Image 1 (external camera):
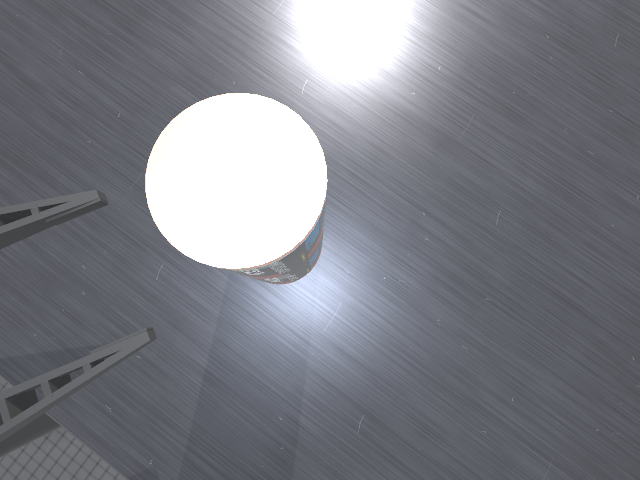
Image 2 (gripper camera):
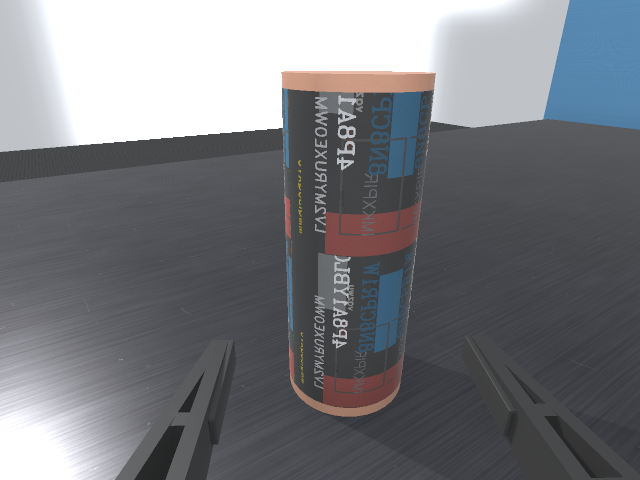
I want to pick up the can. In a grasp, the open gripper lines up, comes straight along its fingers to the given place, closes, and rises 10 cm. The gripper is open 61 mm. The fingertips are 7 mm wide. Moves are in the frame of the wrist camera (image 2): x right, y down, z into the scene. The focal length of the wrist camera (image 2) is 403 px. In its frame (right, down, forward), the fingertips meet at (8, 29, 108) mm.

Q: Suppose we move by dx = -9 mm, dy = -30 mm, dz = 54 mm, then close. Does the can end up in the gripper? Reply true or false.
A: false
